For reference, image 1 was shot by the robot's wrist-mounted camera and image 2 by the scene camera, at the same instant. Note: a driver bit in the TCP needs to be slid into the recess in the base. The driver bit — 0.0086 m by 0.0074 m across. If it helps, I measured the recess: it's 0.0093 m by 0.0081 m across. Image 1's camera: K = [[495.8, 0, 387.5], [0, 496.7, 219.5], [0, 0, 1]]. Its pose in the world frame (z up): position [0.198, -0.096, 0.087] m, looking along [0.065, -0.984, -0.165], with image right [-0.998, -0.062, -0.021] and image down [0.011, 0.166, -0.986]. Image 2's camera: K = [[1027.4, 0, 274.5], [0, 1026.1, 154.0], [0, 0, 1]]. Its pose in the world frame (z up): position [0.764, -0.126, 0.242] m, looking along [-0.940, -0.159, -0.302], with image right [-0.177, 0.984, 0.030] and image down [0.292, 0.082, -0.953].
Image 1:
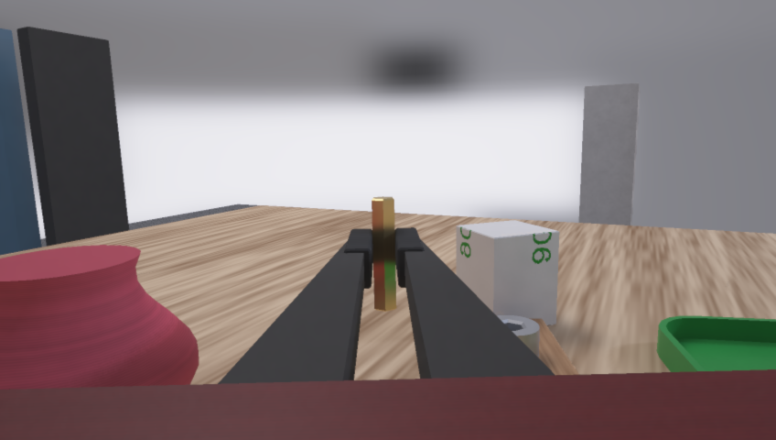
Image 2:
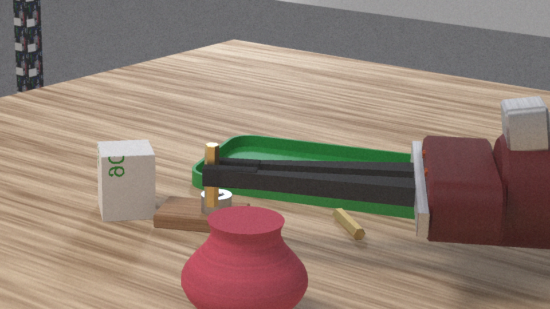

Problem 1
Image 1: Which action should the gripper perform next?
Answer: Turn the driver bit 4° clockwise, as seen from its tail end. Move the driver bit 43 mm right and 10 mm away from the camera. Then slide it straight in.

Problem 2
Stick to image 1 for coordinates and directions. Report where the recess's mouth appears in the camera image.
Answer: (510, 324)

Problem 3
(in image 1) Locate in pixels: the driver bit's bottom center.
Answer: (385, 307)

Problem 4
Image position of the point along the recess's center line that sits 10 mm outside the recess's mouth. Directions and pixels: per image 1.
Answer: (511, 297)

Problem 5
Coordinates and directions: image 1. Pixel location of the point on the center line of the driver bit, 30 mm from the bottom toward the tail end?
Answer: (383, 220)

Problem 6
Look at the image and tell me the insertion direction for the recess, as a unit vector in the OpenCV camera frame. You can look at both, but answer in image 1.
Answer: [0.02, 0.99, 0.16]

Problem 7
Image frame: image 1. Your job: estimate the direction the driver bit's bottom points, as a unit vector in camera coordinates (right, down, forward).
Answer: [0.02, 0.99, 0.16]

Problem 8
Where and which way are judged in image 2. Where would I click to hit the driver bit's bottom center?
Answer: (211, 205)

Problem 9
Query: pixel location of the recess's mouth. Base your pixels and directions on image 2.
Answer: (216, 194)

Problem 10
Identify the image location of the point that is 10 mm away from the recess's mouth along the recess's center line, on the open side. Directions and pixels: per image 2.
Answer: (216, 179)

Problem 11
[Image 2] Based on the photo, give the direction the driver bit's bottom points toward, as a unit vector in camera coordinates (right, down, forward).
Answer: [-0.03, 0.95, 0.30]

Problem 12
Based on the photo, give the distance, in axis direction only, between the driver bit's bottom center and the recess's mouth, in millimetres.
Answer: 9 mm

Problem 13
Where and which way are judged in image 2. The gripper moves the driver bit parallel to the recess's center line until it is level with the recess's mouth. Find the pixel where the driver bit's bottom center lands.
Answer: (211, 219)

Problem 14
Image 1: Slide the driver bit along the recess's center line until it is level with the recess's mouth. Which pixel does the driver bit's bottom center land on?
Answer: (386, 332)
